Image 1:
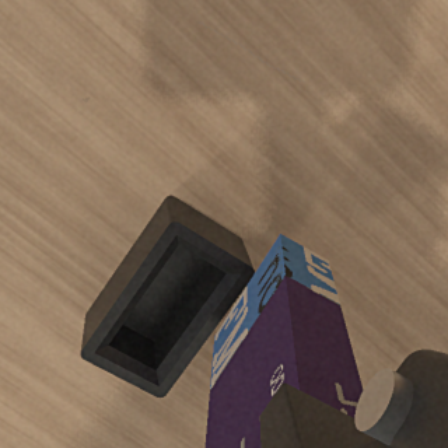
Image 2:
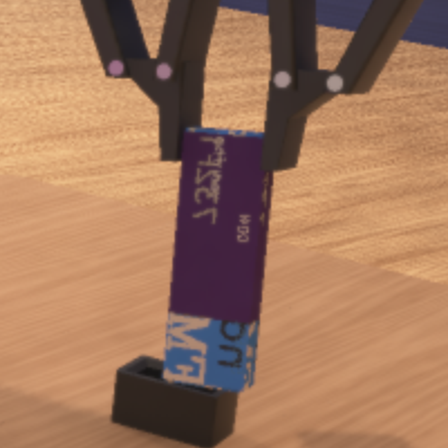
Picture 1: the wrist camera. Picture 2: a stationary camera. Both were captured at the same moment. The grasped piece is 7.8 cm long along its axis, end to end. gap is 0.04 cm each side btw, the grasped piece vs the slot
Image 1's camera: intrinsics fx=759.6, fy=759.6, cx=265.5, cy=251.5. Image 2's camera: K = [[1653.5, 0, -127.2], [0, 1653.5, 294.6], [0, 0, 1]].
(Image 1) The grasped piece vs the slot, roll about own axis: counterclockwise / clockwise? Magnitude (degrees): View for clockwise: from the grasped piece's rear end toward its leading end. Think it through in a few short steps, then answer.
Across its leading end, its midline runs from [250, 286] to [289, 307]
Matched to the slot, that would run from [251, 284] to [288, 308]
So it's rolled about 5° counterclockwise
Answer: 5 deg counterclockwise
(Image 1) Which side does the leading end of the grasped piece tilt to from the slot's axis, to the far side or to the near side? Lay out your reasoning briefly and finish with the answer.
Leading end at [270, 296]
30 mm back along its center line: [275, 373]
If it were straight, that would be at [301, 372]
The difference has a component of 4.5 px to the near side
At about 5.3 px/mm, that's 4.5 / 5.3 = 0.8 mm
Its rear end leans asin(0.8 / 30) = 2° that way, so its leading end points to the far side
Answer: Far side
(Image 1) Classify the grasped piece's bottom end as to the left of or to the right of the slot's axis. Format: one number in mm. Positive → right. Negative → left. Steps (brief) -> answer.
Leading end at [270, 296], slot at [167, 313]
Gap along the axis ≈ 4.9 mm
Pushed straight in, it lands at [266, 287]
Its miss has a component of 102.2 px right
Scale that way ≈ 4.91 px/mm
Offset = 102.2 / 4.91 = 20.8 mm
Answer: 20.8
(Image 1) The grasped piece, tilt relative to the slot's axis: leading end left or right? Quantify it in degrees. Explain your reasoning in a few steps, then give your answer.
Leading end at [270, 296]
30 mm back along its center line: [275, 373]
If it were straight, that would be at [301, 372]
The difference has a component of 25.0 px left
At about 6.14 px/mm, that's 25.0 / 6.14 = 4.1 mm
Its rear end leans asin(4.1 / 30) = 8° that way, so its leading end points right
Answer: 8 deg right
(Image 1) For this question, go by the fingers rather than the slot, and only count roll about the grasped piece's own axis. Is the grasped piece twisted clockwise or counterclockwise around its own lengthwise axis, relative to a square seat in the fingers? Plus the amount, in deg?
0 deg
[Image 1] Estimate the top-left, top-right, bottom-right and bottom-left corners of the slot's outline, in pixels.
[179, 248], [227, 277], [156, 375], [107, 349]
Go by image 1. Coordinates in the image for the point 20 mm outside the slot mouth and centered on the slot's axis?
[172, 361]
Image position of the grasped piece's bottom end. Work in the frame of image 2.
[207, 384]
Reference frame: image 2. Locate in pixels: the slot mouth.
[178, 375]
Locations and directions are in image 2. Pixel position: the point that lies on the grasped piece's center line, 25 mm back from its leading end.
[214, 304]
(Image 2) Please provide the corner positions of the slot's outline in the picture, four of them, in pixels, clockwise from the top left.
[133, 370], [148, 361], [223, 380], [208, 390]
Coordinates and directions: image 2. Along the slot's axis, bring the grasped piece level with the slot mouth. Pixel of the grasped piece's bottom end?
[205, 399]
